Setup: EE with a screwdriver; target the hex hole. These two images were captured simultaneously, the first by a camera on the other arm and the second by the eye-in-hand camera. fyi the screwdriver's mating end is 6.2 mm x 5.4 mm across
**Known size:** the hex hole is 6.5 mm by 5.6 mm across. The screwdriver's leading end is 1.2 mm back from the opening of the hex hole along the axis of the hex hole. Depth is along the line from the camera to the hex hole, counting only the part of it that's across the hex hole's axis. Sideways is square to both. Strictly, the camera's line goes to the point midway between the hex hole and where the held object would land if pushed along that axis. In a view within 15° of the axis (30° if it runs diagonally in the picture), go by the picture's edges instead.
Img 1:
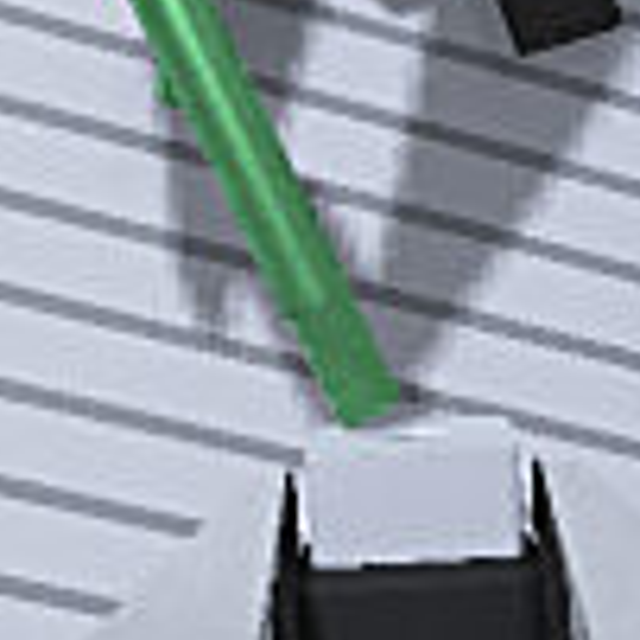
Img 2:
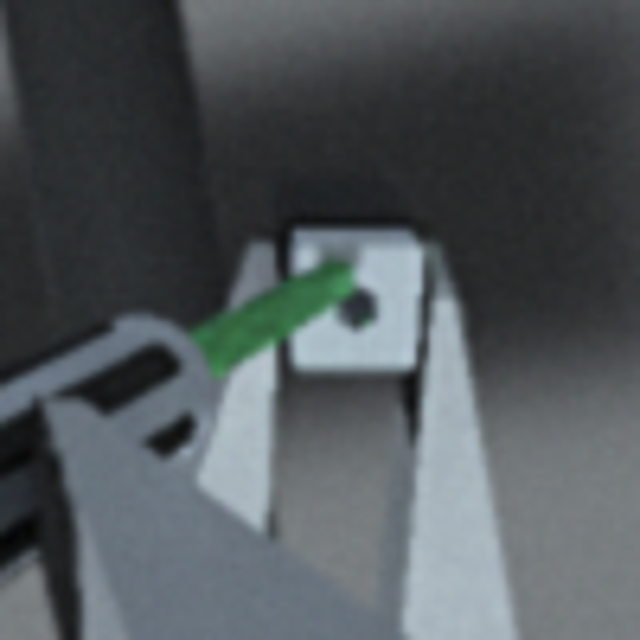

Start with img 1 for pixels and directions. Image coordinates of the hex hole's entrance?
(411,435)

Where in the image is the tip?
(372,415)

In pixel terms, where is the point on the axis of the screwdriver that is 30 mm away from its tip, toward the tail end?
(213,88)

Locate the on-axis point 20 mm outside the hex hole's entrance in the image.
(398,187)

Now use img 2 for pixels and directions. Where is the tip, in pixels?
(336,279)

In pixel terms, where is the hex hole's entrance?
(357,307)

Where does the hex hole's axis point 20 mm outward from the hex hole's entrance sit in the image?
(376,353)

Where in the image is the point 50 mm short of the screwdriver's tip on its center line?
(206,354)

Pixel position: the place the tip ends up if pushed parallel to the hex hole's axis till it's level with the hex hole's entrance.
(335,276)

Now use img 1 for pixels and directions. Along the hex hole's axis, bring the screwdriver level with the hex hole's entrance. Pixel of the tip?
(373,429)

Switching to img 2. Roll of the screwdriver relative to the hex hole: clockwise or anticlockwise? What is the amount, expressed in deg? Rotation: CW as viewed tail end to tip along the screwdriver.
Can't tell exactly from this view: somewhere between 21° clockwise and 14° anticlockwise. I'd look again from closer, or from another side.

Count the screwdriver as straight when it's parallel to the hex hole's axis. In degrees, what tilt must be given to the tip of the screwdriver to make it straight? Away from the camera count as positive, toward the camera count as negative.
-14°

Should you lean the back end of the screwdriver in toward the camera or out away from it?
away

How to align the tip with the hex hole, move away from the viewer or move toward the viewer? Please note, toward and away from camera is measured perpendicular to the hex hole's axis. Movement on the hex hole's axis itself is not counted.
Away

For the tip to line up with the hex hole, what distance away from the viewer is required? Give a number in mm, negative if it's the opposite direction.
+5

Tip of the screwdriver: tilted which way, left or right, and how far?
19° to the right

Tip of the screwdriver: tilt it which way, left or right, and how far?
19° to the left

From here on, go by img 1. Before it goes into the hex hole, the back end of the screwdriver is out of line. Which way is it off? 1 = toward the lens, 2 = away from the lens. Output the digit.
2

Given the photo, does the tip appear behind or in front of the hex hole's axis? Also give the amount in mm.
Behind, 4 mm

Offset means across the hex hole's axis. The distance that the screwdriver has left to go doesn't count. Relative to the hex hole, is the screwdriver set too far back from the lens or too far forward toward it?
Too far back from the lens, 4 mm.
